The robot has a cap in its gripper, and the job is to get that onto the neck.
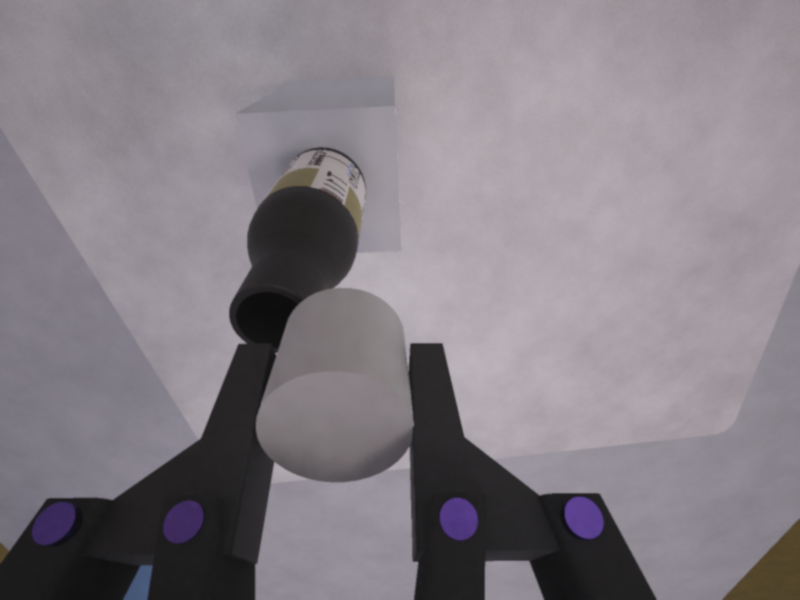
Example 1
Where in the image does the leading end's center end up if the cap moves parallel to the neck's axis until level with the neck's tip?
(345, 335)

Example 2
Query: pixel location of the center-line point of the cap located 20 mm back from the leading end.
(337, 417)

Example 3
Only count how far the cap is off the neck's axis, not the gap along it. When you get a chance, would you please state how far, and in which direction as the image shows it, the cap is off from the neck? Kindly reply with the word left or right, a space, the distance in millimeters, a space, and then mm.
right 13.9 mm

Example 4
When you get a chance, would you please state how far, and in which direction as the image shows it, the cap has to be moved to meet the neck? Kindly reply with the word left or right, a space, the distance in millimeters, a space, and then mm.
left 13.9 mm

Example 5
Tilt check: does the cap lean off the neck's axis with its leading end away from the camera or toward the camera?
Away

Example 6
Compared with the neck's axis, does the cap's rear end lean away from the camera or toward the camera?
Toward

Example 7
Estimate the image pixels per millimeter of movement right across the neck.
5.6

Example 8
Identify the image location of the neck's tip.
(271, 321)

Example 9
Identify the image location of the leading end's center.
(345, 338)

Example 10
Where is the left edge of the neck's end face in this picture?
(228, 310)

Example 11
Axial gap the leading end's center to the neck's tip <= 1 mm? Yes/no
Yes

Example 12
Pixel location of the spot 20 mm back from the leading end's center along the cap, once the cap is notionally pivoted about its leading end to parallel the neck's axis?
(333, 421)
